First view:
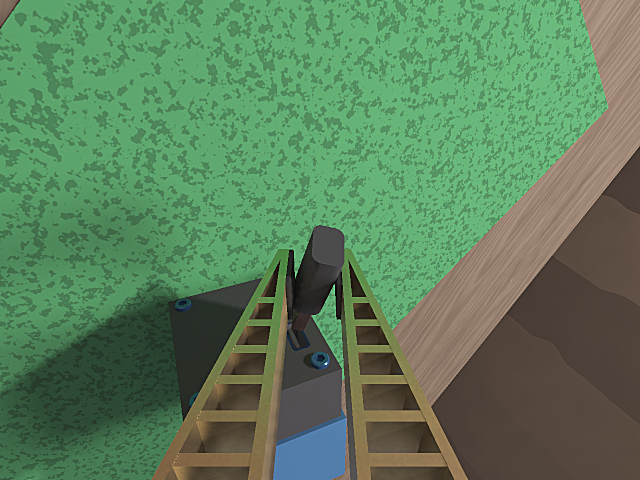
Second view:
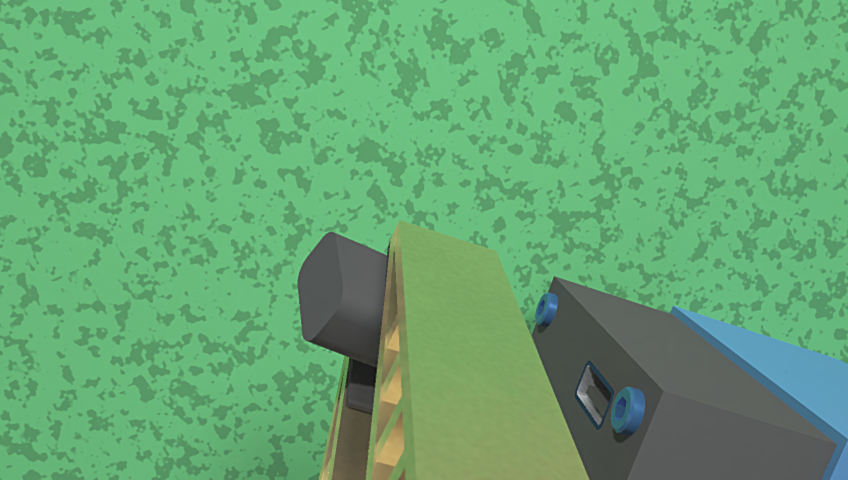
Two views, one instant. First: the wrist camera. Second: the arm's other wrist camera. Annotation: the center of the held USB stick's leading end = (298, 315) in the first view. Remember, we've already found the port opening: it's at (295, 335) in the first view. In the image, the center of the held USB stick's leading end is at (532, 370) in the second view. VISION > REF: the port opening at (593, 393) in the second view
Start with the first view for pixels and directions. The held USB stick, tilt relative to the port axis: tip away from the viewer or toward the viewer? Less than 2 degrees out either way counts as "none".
Away
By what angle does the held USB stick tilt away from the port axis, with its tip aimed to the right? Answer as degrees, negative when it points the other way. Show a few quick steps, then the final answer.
Tip at (298, 315)
30 mm back along its center line: (322, 259)
If it were straight, that would be at (294, 241)
The difference has a component of 25.9 px to the right
At about 3.39 px/mm, that's 25.9 / 3.39 = 7.6 mm
Its back end leans asin(7.6 / 30) = 15° that way, so its tip points to the left
=> -15
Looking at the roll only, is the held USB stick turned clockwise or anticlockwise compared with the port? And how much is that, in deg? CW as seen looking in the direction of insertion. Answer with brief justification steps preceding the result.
Across its tip, its midline runs from (292, 313) to (305, 316)
Matched to the port, that would run from (292, 316) to (304, 314)
So it's rolled about 23° clockwise
=> Clockwise, 23 degrees
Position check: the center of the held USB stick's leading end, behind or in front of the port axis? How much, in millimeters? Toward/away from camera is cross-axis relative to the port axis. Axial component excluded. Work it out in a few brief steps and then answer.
The first view: tip at (298, 315), port at (295, 335)
The second view: tip at (532, 370), port at (593, 393)
Let g be the gap along the axis, d the offset away from the first view's camera, and s the offset to the right in the first view
s ≈ 1.5 mm
In the first view it looks 6.6 mm out along the axis: 0.7 g + 0.72 d - 0.01 s = 6.6
In the second view it looks 9.2 mm out along the axis: 0.93 g + 0.32 d - 0.21 s = 9.2
Solving: g = 10.6 mm, d = -1.1 mm
=> In front, 1.1 mm
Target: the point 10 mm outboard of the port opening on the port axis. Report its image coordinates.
(294, 314)
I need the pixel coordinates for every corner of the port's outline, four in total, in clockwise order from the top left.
(283, 325), (296, 321), (308, 345), (295, 349)
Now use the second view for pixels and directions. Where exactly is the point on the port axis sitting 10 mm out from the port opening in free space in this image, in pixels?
(531, 375)
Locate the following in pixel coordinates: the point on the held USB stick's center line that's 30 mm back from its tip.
(362, 302)
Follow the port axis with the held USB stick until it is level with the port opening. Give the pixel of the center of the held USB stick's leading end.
(598, 391)
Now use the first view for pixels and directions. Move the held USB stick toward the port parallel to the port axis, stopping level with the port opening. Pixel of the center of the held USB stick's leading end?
(300, 337)
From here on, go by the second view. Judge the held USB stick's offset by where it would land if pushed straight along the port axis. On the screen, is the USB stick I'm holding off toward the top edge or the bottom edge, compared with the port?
top
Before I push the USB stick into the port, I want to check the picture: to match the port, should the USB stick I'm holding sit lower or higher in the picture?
lower
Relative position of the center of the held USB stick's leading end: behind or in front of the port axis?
In front
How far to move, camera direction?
1.8 mm away from the camera.
